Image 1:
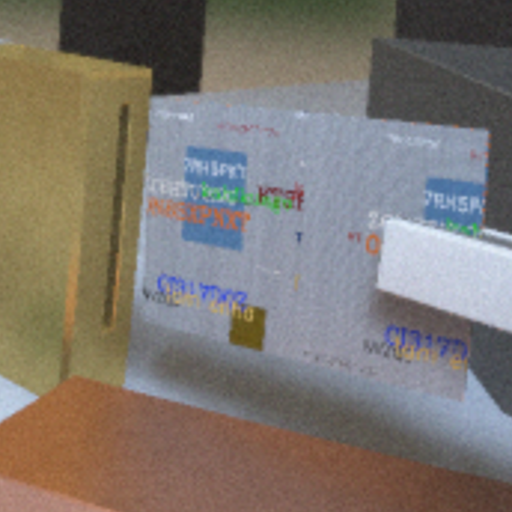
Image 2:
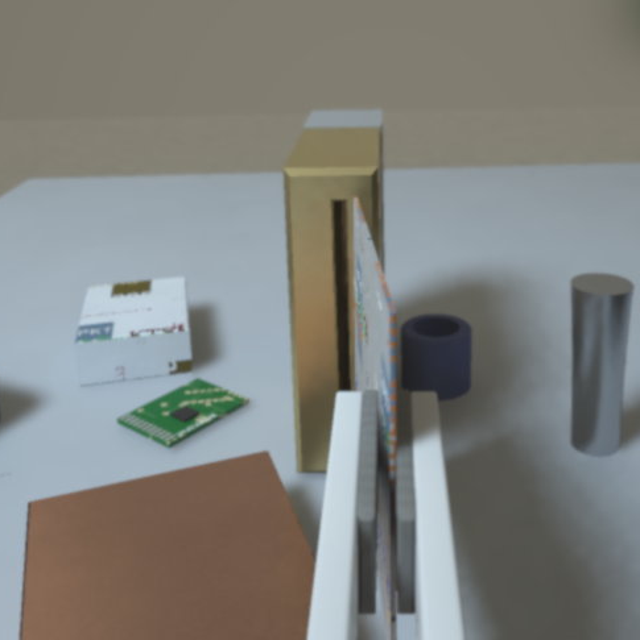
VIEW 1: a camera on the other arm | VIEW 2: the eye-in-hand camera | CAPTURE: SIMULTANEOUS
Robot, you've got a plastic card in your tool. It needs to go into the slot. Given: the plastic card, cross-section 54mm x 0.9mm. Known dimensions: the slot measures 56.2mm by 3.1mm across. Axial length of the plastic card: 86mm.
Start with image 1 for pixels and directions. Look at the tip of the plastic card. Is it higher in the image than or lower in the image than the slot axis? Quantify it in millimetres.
Higher, 4.4 mm
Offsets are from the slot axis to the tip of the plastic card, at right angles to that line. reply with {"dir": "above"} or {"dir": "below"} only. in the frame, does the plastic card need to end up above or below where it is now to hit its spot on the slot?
{"dir": "below"}
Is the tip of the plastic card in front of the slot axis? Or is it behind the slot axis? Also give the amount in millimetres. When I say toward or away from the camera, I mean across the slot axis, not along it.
Behind, 2.4 mm
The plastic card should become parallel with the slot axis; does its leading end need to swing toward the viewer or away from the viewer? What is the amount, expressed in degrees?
Away, 3.9 deg
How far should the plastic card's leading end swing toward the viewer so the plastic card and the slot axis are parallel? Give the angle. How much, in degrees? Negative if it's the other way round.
-3.9
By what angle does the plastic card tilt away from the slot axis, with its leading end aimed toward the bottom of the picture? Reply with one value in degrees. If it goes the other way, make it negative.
5.9
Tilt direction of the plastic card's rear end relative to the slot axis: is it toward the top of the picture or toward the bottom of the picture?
Up
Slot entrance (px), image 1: [118, 220]
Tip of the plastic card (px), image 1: [147, 210]
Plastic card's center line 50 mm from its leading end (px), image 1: [326, 242]
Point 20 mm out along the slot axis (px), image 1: [177, 240]
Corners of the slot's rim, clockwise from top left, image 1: [122, 105], [131, 105], [112, 329], [103, 331]
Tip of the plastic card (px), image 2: [356, 306]
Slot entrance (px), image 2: [342, 310]
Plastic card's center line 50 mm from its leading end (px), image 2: [372, 392]
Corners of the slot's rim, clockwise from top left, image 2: [332, 201], [345, 201], [351, 412], [339, 412]
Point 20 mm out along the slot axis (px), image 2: [337, 344]
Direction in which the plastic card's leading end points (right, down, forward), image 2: [-0.10, -0.14, 0.98]
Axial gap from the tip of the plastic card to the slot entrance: 5.9 mm
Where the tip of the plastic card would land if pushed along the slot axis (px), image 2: [357, 297]
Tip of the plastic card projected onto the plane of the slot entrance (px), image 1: [130, 205]
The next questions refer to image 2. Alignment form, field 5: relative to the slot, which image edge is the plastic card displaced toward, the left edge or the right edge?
Right edge
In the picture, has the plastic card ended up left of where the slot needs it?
No
